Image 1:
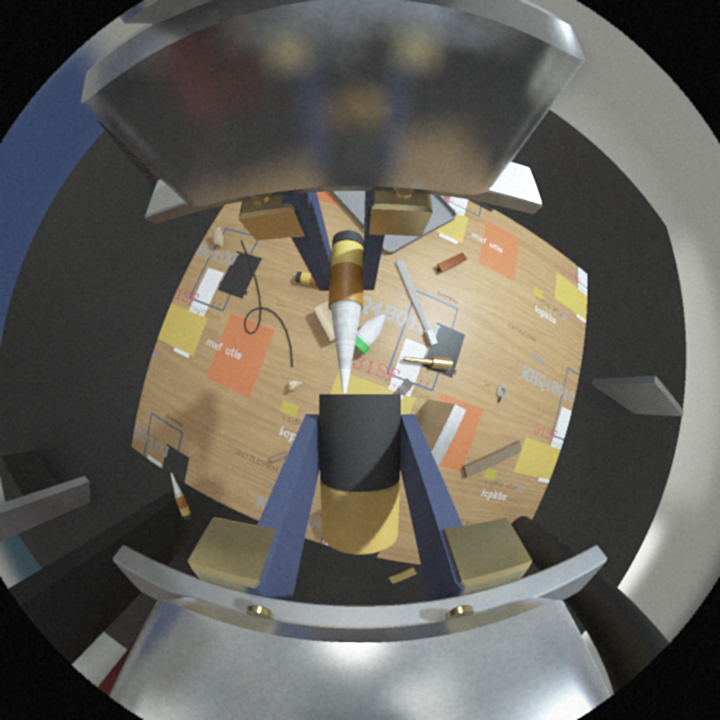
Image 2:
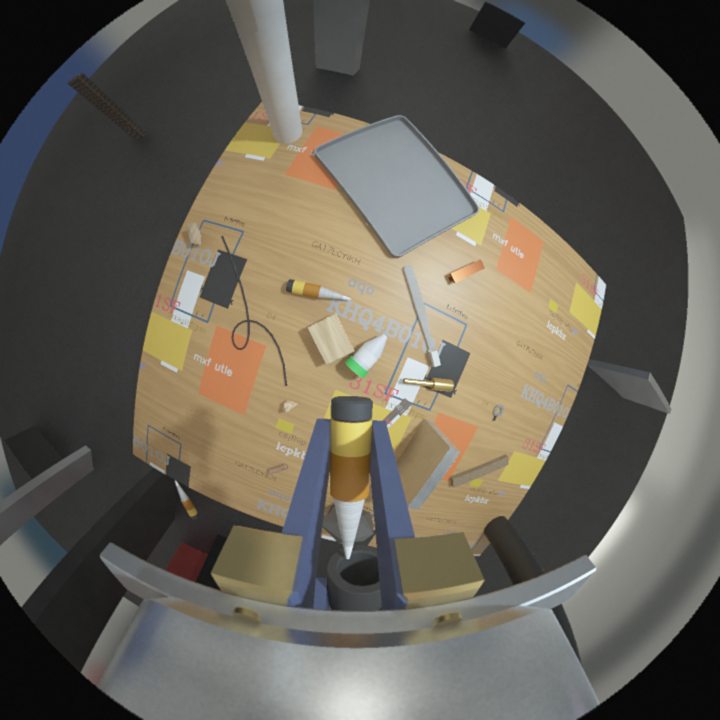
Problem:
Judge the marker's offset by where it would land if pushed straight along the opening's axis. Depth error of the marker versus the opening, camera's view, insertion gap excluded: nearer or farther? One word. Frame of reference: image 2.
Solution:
farther
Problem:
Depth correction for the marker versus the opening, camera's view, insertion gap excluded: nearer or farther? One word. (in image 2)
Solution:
nearer
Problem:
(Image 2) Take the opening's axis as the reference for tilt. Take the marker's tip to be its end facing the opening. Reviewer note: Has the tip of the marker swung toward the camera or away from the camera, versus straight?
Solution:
The tip has swung 6° toward the camera.
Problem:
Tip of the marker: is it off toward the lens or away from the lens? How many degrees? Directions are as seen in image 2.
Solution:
Toward the lens, 6°
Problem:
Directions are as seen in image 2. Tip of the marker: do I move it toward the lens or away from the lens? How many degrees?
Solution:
Away from the lens, 6°
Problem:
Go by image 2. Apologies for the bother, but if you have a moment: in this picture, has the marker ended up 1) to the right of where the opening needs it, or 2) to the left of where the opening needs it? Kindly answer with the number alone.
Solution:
2
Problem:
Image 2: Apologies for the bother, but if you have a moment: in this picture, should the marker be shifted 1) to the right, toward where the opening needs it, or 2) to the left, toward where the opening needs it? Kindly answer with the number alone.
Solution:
1
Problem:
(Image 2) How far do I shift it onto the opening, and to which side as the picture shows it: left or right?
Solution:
7.3 mm to the right
